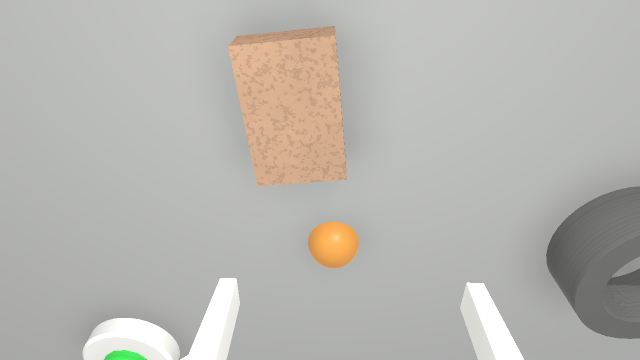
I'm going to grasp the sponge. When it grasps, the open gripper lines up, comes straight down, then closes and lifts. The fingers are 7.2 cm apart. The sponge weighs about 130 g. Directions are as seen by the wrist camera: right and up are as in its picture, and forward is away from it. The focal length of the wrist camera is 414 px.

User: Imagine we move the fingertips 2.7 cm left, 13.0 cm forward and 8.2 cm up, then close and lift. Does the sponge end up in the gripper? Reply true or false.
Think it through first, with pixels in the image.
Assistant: Open fingertips: (236, 108) and (349, 109)
Their height above the table: 2.4 cm
Way in: clear.
The fingers overlap it by 0.3 cm from their tips.
Width at the pads: 6.3 cm
Once gripped, the pads press on it about 5° from head-on.
Weight: about 130 g
Center of mass: (294, 110), 0.5 cm horizontally from the middle of where it's gripped
The pads can hold that.
Answer: true

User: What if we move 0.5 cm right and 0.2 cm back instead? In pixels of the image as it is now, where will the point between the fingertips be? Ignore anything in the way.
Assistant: (368, 295)

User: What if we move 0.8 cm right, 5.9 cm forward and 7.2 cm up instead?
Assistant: (357, 104)

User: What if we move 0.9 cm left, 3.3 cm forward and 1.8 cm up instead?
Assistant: (321, 225)
